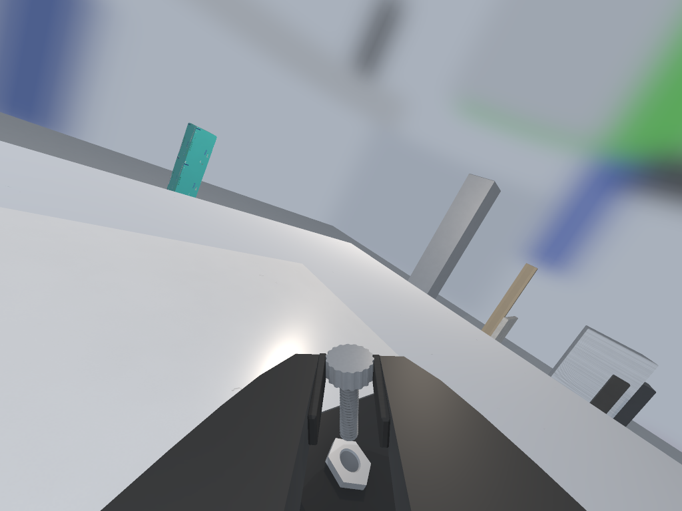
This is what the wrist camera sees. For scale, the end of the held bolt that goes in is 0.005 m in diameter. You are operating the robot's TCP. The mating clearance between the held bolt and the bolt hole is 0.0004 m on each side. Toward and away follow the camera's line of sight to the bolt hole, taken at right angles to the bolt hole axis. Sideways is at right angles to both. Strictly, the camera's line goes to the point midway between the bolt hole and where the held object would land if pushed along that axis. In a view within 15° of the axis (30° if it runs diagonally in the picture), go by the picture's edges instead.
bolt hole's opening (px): (350, 460)
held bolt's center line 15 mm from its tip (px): (349, 385)
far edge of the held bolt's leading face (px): (352, 426)
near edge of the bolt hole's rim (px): (345, 467)
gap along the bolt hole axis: 11 mm
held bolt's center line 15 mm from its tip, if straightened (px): (374, 390)
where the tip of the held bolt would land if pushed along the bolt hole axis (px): (331, 461)
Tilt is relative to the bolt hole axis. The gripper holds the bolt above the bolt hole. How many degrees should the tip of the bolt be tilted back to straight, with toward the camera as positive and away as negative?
+12.9°
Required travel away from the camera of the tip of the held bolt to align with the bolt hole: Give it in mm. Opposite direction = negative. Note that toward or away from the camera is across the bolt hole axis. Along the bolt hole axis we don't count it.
5
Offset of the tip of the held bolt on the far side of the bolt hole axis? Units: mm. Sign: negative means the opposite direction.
-5
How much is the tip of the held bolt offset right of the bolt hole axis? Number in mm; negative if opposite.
-4
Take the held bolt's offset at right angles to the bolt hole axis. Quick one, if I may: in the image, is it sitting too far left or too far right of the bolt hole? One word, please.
left
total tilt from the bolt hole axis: 25.8 degrees
